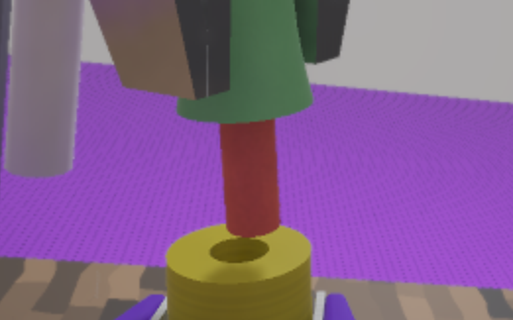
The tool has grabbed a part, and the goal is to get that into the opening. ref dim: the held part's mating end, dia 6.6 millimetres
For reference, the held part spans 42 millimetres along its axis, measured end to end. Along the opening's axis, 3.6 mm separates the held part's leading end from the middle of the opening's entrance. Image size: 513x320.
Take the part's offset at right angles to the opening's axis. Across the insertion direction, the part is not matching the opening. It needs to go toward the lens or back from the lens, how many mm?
Back from the lens, 1.6 mm.
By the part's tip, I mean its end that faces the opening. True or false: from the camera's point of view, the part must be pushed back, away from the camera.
True
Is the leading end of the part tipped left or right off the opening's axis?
Right
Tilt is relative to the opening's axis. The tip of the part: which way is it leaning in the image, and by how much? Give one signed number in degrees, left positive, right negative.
-2°
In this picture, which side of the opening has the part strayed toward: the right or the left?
It has strayed toward the right.
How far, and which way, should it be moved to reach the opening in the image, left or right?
1.8 mm left
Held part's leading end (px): (253, 226)
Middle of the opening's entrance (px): (239, 249)
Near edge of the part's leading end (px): (254, 237)
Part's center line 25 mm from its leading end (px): (240, 25)
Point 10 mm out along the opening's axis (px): (237, 172)
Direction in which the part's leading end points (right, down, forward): [0.04, 0.99, 0.14]
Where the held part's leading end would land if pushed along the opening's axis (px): (254, 254)
